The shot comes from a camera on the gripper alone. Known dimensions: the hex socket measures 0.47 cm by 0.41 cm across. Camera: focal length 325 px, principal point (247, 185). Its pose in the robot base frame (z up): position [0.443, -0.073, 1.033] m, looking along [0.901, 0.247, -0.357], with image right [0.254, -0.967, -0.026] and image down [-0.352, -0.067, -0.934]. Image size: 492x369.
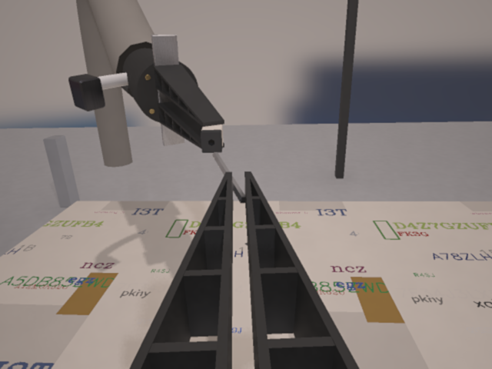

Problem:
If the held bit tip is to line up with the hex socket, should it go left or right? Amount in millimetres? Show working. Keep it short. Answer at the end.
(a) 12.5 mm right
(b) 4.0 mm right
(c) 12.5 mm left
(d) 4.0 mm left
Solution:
Leading end at (215, 154), hex socket at (211, 142)
Gap along the axis ≈ 22.5 mm
Pushed straight in, it lands at (217, 143)
Its miss has a component of 5.9 px right
Scale that way ≈ 1.48 px/mm
Offset = 5.9 / 1.48 = 4.0 mm
=> d

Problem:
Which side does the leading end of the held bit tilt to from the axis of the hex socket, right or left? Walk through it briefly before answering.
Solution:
Leading end at (215, 154)
50 mm back along its center line: (237, 189)
If it were straight, that would be at (209, 190)
The difference has a component of 26.7 px right
At about 2.07 px/mm, that's 26.7 / 2.07 = 12.9 mm
Its back end leans asin(12.9 / 50) = 15° that way, so its leading end points left
=> Left

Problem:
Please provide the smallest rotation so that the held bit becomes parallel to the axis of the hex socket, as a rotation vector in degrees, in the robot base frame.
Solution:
[1, 2, -15]

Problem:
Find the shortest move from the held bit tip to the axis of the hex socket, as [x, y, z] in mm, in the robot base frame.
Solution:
[-1.2, 3.7, 0.8]

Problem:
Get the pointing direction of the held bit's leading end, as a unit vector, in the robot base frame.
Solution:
[0.85, 0.52, 0.10]

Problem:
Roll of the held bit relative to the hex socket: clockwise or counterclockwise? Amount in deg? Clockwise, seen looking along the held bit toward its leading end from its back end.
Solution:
Unclear from this view: probably between 13° counterclockwise and 53° counterclockwise. I'd look again from closer, or from another side.
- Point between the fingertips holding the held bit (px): (238, 186)
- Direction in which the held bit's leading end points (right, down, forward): [-0.29, -0.42, 0.86]
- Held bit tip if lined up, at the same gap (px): (209, 153)
